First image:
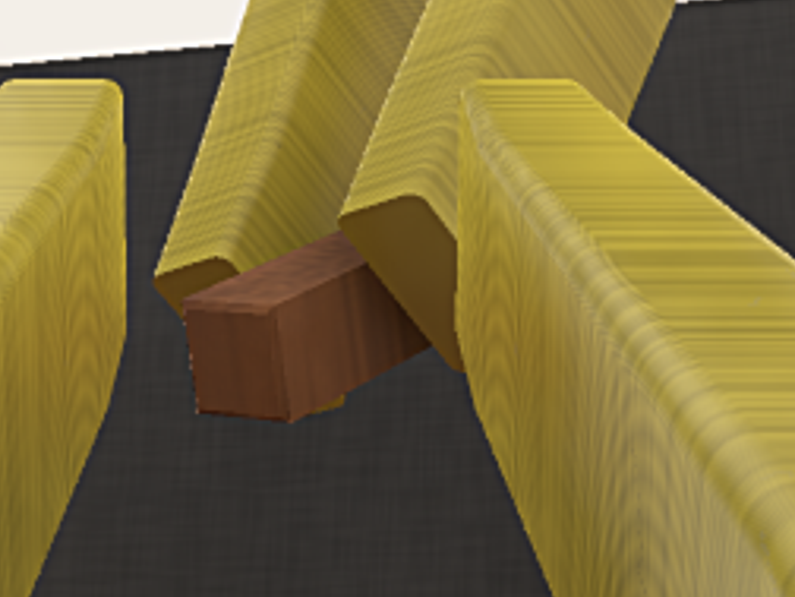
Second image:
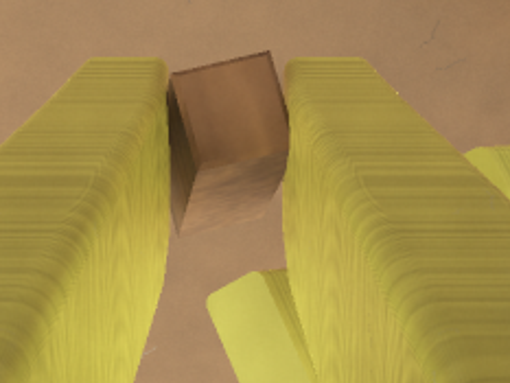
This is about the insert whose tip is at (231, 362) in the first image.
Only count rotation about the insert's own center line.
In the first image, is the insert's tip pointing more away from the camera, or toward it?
Toward

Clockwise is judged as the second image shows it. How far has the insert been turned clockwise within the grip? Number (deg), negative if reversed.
-15

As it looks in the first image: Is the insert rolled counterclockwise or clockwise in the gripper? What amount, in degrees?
15 degrees clockwise
